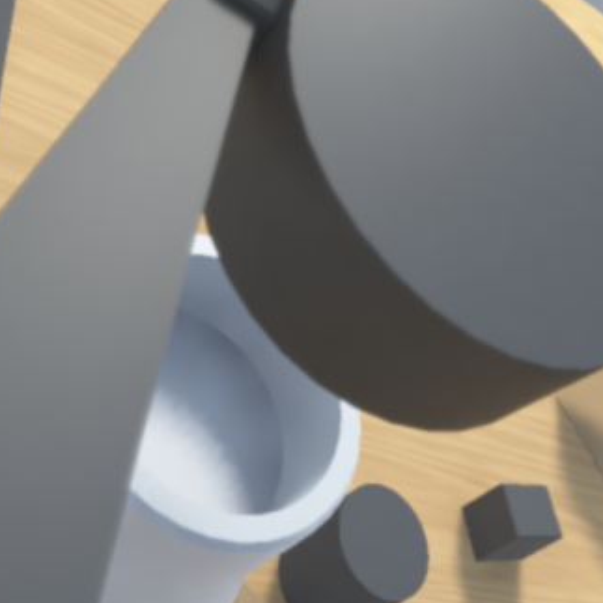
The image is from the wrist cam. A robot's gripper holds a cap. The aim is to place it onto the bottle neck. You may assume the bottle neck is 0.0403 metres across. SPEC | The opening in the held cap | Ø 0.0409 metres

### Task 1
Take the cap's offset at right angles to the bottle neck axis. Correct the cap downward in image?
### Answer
Yes
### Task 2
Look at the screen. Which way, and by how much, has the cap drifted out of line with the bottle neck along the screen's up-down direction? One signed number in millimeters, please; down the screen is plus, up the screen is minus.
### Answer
-2 mm
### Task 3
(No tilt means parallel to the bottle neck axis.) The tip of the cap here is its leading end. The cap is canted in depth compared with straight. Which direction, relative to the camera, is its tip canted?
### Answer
Away from the camera
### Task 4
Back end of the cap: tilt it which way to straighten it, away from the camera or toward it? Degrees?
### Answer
Away from the camera, 10°
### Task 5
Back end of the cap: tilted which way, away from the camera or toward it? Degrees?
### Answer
Toward the camera, 10°
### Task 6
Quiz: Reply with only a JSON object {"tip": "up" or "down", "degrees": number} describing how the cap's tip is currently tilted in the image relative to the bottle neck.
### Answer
{"tip": "up", "degrees": 2}
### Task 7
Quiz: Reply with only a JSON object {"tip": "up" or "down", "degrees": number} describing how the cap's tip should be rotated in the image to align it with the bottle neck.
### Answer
{"tip": "down", "degrees": 2}
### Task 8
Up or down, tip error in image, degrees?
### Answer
Up 2°
